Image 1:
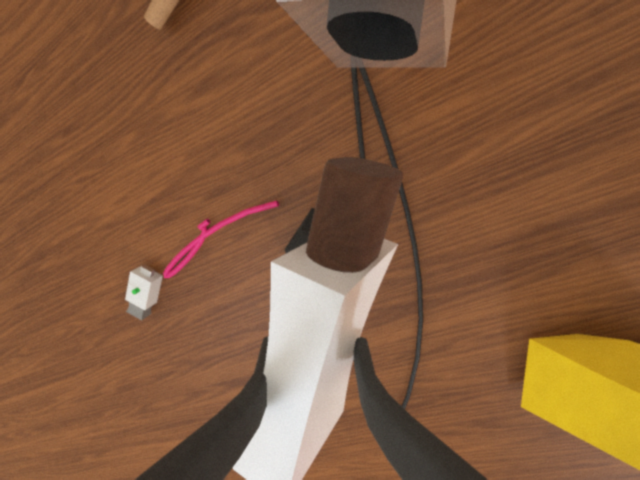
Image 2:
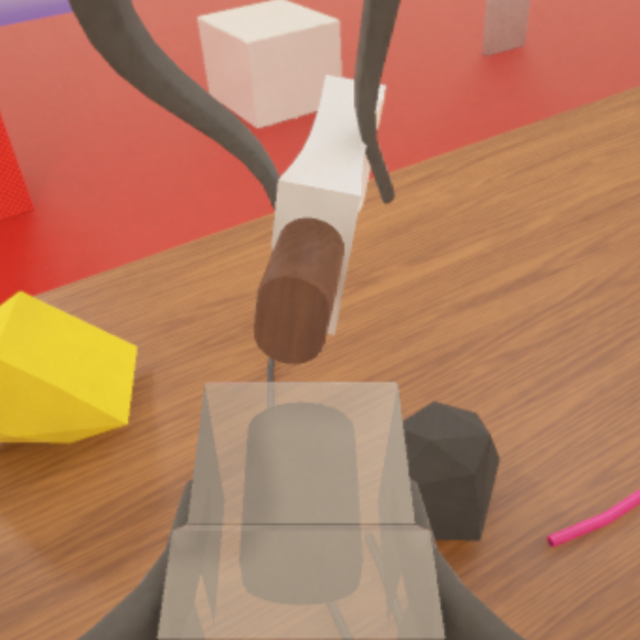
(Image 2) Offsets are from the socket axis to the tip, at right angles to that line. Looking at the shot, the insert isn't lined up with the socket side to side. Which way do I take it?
Right
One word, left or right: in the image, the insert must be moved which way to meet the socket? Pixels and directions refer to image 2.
right
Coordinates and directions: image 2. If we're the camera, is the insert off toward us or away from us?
toward us
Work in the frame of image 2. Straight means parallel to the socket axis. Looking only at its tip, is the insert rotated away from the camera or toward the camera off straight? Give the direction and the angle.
Toward the camera, 9.4°
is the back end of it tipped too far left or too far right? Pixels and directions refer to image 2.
right
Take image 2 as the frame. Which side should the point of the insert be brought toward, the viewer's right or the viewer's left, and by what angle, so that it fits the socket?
The viewer's right, 10.4°
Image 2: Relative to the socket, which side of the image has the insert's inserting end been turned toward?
Left
